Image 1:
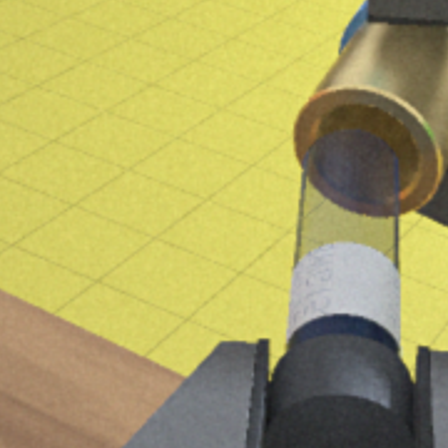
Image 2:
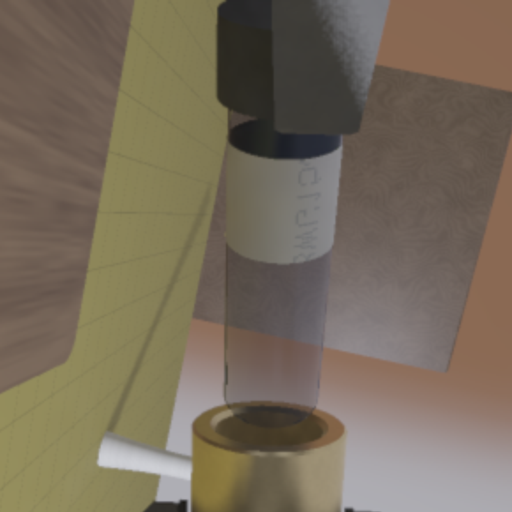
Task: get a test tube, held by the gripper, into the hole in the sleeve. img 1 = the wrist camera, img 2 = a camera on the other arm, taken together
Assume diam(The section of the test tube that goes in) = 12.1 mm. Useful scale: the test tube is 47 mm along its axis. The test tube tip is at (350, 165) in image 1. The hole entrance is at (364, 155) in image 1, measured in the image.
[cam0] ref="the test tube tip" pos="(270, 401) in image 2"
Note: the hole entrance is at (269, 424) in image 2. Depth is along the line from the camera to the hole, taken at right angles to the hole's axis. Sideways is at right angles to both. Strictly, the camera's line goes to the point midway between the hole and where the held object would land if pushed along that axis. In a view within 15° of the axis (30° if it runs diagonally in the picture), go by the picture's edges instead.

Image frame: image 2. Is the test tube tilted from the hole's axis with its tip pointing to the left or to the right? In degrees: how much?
0°
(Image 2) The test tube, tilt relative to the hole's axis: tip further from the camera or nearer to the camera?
further
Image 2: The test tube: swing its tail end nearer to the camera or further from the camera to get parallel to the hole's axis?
further
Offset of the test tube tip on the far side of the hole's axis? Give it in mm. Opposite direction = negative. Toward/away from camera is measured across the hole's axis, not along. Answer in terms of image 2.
1
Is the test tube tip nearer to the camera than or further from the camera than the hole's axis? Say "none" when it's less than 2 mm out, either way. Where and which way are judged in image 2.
none
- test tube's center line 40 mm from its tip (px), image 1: (341, 394)
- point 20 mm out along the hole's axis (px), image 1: (307, 247)
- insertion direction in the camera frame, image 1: [0.37, -0.59, 0.72]
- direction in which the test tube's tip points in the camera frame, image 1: [0.06, -0.63, 0.78]
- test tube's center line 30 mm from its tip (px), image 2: (282, 179)
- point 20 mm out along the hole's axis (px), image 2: (276, 269)
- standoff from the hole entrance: 3 mm
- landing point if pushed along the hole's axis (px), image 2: (269, 422)
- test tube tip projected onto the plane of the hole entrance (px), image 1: (358, 153)
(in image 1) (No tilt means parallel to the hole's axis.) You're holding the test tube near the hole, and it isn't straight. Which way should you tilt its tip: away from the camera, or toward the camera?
toward
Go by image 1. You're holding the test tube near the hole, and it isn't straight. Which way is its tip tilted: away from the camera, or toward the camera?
away
